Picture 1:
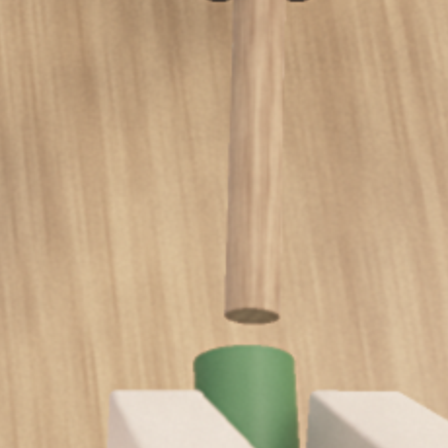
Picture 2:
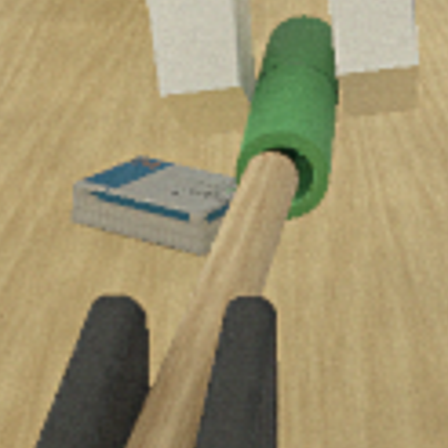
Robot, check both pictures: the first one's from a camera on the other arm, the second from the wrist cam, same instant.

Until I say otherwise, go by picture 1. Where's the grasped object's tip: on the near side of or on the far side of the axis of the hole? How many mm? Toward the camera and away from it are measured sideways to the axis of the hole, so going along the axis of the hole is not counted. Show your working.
Picture 1: tip at (251, 316), hole at (243, 362)
Picture 2: tip at (271, 178), hole at (282, 175)
Let g be the gap along the axis, d the offset away from picture 1's camera, and s the offset to the right in picture 1
s ≈ 0.9 mm
In picture 1 it looks 4.2 mm out along the axis: 0.94 g - 0.35 d = 4.2
In picture 2 it looks 0.4 mm out along the axis: 0.44 g + 0.9 d = 0.4
Solving: g = 3.9 mm, d = -1.5 mm
So: 1.5 mm to the near side
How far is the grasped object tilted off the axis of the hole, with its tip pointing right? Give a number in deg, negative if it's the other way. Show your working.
Tip at (251, 316)
30 mm back along its center line: (258, 25)
If it were straight, that would be at (238, 37)
The difference has a component of 20.8 px right
At about 10.64 px/mm, that's 20.8 / 10.64 = 2.0 mm
Its tail end leans asin(2.0 / 30) = 4° that way, so its tip points left
So: -4
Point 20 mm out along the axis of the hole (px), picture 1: (234, 168)
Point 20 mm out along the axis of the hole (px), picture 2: (262, 288)
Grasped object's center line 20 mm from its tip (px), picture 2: (234, 275)
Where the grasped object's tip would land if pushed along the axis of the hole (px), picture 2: (274, 159)
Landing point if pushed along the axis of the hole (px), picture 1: (253, 356)
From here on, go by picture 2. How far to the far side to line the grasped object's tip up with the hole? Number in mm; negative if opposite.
+1.5
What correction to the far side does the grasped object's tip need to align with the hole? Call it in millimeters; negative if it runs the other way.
+1.5
